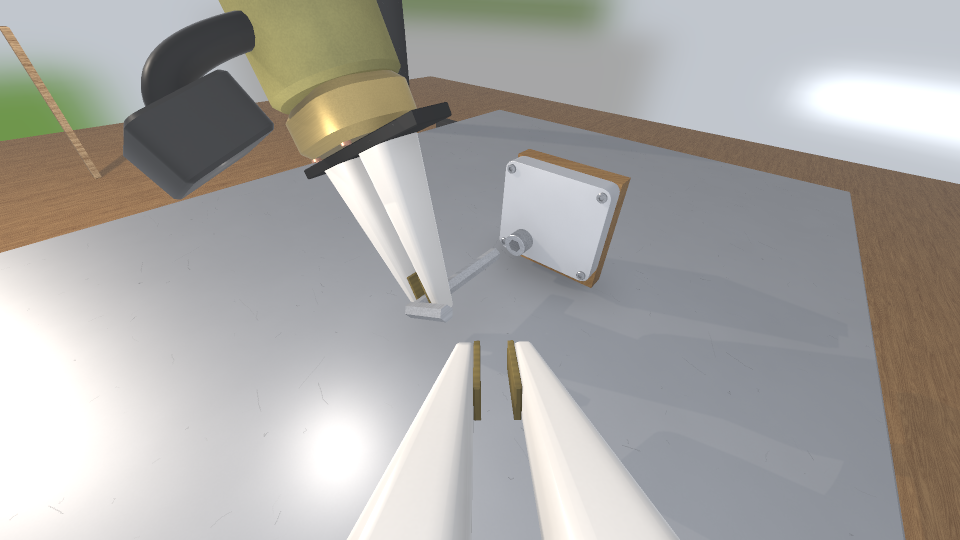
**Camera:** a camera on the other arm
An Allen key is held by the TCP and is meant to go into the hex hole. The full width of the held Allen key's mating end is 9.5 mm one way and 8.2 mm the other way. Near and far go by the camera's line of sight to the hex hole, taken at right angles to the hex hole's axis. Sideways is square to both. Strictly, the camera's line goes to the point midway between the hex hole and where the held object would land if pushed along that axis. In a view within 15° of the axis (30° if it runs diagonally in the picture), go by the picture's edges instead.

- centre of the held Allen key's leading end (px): (495, 253)
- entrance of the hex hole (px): (514, 245)
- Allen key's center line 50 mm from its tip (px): (449, 286)
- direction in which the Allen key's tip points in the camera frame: [0.62, -0.45, 0.64]
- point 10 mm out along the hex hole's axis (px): (506, 251)
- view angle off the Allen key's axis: 46 deg
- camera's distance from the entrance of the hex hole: 27.2 cm
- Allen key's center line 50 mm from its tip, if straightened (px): (449, 286)
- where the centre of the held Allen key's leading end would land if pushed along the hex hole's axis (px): (509, 242)
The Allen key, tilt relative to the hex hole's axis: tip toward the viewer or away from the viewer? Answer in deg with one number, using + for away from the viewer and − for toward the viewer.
0
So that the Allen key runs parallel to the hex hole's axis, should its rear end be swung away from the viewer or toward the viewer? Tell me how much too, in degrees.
0 deg
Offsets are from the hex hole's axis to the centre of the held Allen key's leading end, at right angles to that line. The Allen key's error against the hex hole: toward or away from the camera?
Away
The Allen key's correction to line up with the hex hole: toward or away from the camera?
Toward
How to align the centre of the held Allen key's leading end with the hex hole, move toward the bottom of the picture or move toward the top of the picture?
down
